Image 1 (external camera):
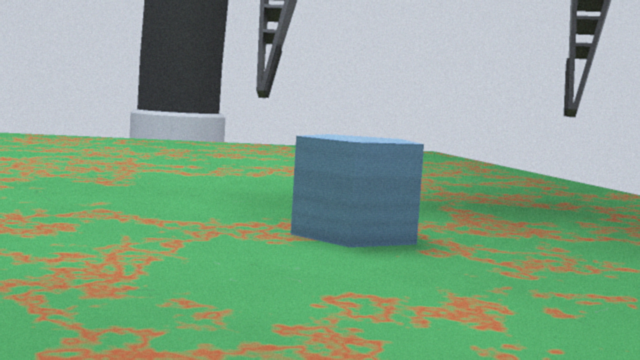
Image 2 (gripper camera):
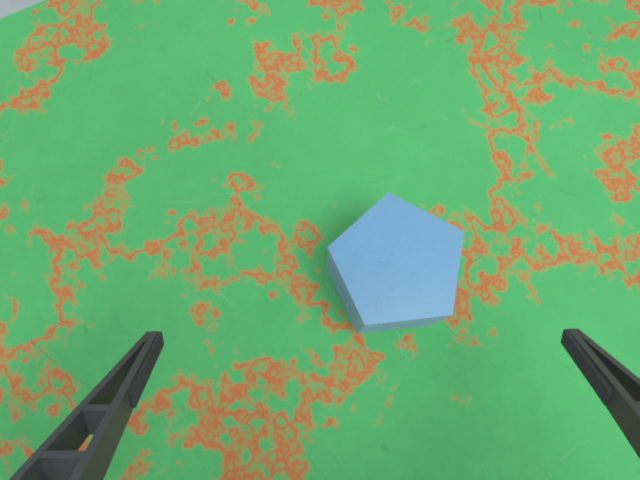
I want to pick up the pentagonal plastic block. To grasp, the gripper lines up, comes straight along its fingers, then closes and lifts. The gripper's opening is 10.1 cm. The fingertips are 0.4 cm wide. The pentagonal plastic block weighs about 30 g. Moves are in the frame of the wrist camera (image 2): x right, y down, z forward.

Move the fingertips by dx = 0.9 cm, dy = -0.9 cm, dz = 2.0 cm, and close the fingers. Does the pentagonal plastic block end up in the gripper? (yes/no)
yes
